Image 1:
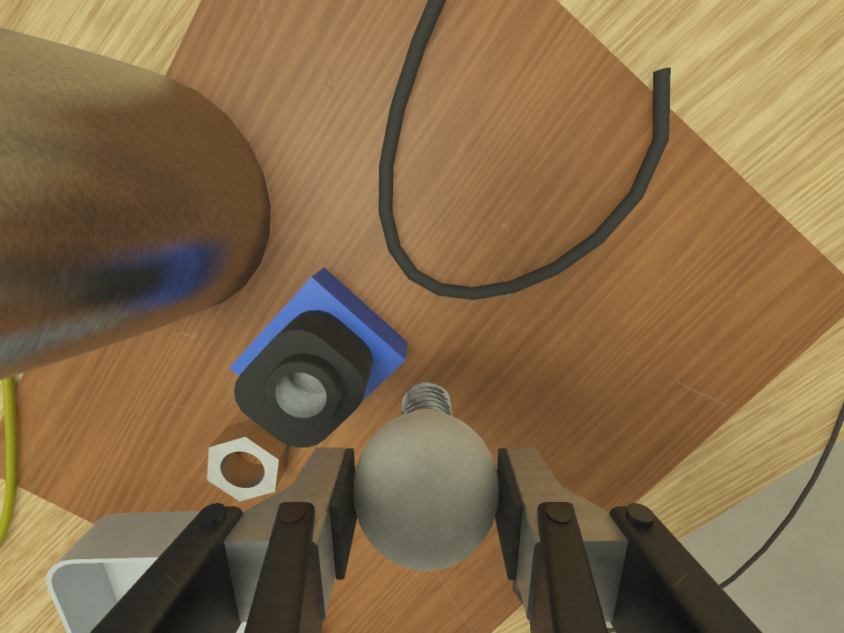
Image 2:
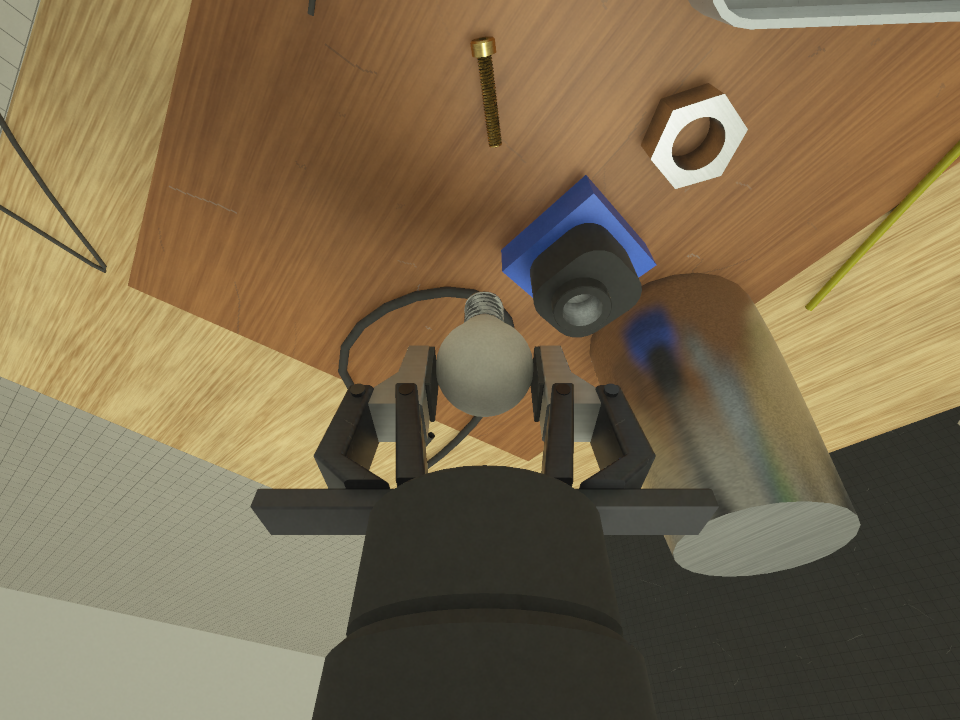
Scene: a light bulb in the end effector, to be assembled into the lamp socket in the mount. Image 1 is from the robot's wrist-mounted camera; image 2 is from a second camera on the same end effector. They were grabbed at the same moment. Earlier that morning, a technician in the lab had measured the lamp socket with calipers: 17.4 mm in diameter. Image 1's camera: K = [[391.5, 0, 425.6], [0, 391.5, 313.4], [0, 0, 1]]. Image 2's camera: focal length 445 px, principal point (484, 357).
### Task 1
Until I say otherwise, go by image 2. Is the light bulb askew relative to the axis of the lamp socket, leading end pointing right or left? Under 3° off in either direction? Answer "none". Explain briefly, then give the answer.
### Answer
Leading end at (483, 306)
50 mm back along its center line: (484, 390)
If it were straight, that would be at (483, 393)
The difference has a component of 1.7 px right
At about 2.83 px/mm, that's 1.7 / 2.83 = 0.6 mm
Its rear end leans asin(0.6 / 50) = 1° that way, so its leading end points left
=> none
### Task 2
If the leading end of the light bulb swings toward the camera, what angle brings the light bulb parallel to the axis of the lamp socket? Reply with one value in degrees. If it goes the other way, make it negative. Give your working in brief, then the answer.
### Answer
If it were straight, the light bulb would be seen about 37° from end-on
It's seen about 36° from end-on
Its rear end leans 37 - 36 = 1° toward the camera, so its leading end points away from the camera
=> 1
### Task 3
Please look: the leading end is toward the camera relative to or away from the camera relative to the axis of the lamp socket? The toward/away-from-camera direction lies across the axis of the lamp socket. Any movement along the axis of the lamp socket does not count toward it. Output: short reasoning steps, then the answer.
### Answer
Image 2: leading end at (483, 306), lamp socket at (582, 310)
Image 1: leading end at (426, 402), lamp socket at (300, 395)
Let g be the gap along the axis, d the offset away from image 2's camera, and s the offset to the right in image 2
s ≈ -41.9 mm
In image 2 it looks -12.8 mm out along the axis: 0.63 g + 0.76 d + 0.13 s = -12.8
In image 1 it looks -17.4 mm out along the axis: 0.55 g - 0.61 d + 0.57 s = -17.4
Solving: g = 0.6 mm, d = -10.1 mm
=> Toward
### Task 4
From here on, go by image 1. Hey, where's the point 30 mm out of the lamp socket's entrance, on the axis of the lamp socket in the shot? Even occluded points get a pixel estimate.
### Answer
(266, 451)
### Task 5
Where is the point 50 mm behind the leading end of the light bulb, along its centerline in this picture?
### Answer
(425, 523)
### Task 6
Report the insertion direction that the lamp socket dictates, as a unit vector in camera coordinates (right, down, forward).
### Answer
[0.00, -0.30, 0.95]
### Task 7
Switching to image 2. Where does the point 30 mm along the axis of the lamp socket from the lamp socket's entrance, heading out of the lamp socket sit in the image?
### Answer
(594, 358)
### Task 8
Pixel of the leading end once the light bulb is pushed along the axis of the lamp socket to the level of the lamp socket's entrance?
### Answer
(483, 305)
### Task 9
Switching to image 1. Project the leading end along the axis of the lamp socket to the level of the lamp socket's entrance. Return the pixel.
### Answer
(426, 402)
